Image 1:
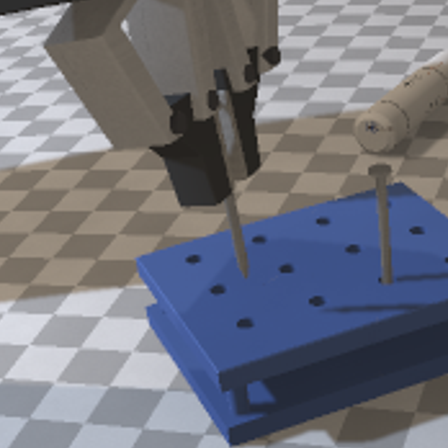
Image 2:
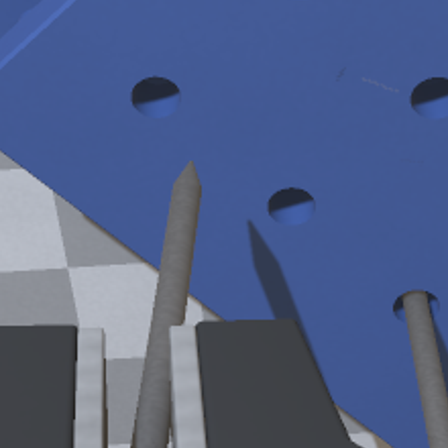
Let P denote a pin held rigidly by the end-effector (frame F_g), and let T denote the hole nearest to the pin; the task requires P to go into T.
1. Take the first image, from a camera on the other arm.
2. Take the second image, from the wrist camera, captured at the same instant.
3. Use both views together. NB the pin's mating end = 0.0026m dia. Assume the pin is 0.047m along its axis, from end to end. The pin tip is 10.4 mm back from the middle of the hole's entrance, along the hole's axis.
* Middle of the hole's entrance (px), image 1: [246, 323]
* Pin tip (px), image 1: [246, 279]
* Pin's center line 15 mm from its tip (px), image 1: [235, 227]
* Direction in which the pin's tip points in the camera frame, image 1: [0.16, 0.69, 0.71]
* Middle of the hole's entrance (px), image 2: [156, 97]
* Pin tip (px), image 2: [191, 162]
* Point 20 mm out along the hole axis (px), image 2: [149, 232]
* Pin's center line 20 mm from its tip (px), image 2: [168, 314]
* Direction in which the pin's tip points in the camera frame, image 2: [0.15, -0.46, 0.87]
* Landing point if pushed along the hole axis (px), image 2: [192, 96]
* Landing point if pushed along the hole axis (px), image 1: [251, 315]
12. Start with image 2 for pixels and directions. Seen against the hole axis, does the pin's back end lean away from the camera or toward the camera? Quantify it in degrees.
1° toward
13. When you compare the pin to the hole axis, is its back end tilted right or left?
Left
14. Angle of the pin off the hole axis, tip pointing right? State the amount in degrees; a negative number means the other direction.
5
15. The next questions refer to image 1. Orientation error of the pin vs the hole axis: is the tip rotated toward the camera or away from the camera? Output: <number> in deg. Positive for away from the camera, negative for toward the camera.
4
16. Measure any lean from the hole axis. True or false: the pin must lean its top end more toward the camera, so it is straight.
False
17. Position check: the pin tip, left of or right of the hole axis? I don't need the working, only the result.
Right
